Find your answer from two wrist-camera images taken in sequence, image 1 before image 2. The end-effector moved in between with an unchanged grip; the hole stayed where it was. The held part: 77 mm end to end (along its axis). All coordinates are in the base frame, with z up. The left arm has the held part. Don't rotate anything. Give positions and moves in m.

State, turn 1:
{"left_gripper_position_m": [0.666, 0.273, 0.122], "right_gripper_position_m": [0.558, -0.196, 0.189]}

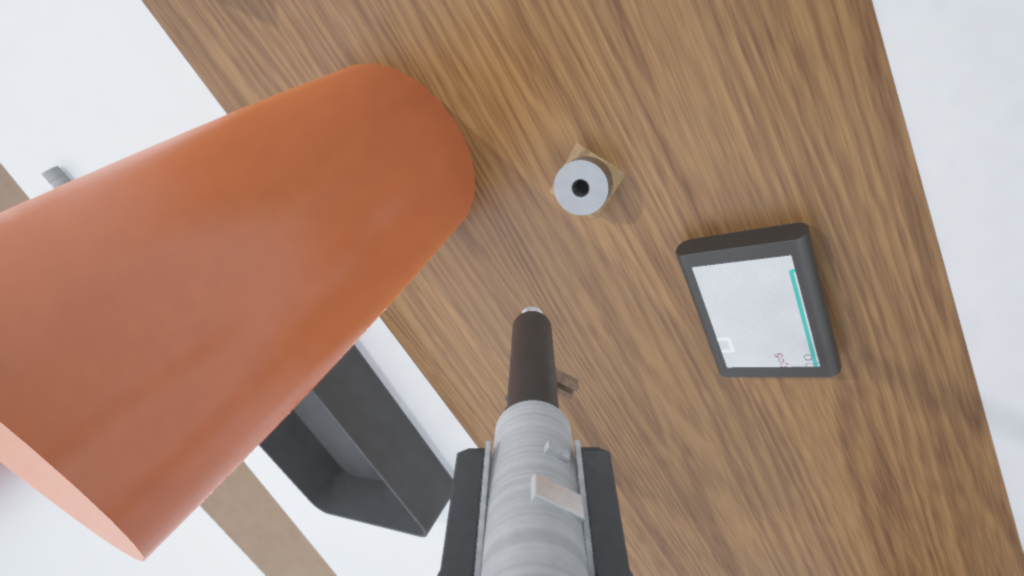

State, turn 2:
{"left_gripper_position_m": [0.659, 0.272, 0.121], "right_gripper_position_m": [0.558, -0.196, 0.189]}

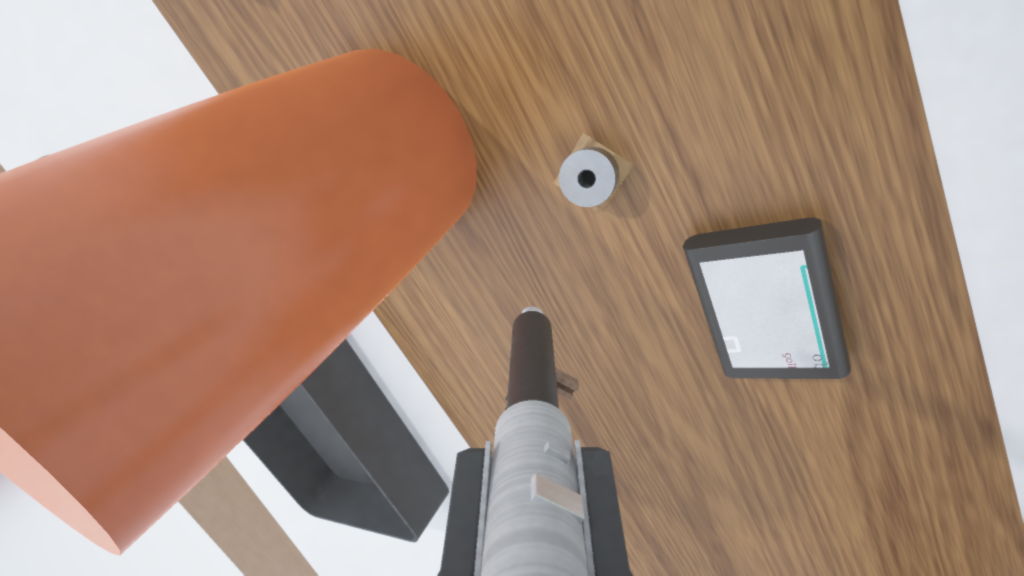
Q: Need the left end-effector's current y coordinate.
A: 0.272 m
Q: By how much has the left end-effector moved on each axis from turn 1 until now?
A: [-0.007, -0.001, -0.001]
